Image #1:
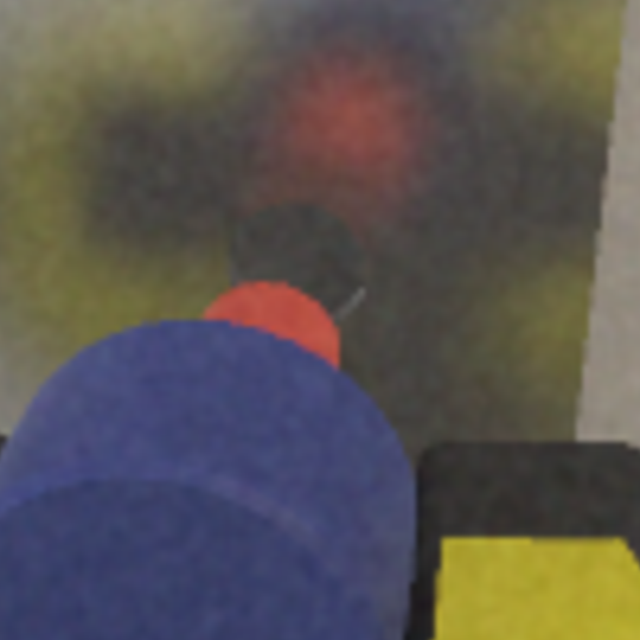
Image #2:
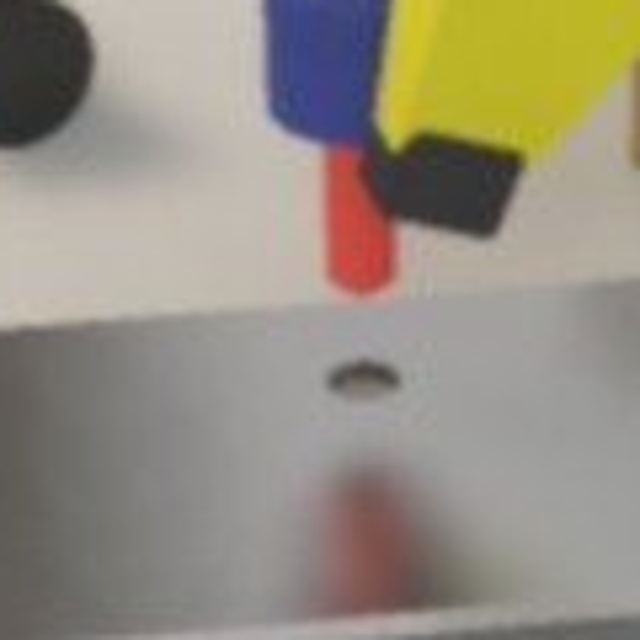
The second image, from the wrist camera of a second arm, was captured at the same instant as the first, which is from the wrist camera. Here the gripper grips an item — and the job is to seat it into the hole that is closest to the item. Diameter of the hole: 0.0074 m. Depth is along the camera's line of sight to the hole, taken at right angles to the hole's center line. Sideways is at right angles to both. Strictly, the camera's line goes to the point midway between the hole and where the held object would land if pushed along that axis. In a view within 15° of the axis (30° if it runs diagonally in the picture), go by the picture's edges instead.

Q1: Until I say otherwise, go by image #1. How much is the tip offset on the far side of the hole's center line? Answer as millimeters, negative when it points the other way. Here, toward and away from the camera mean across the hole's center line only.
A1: 0.0
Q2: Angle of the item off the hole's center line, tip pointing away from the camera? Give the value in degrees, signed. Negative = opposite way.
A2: 0
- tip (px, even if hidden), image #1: (270,343)
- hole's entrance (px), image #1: (296,268)
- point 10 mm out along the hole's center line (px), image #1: (271,336)
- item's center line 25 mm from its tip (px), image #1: (187,575)
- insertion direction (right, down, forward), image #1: [0.01, -0.15, 0.99]
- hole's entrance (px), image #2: (364,380)
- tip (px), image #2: (361,282)
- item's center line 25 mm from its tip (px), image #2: (357,47)
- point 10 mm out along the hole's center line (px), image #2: (362,292)
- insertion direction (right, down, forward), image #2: [0.01, 0.86, 0.52]
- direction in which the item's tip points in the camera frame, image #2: [0.01, 0.86, 0.52]
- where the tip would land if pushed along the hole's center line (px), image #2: (364,380)
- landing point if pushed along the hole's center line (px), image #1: (297,268)
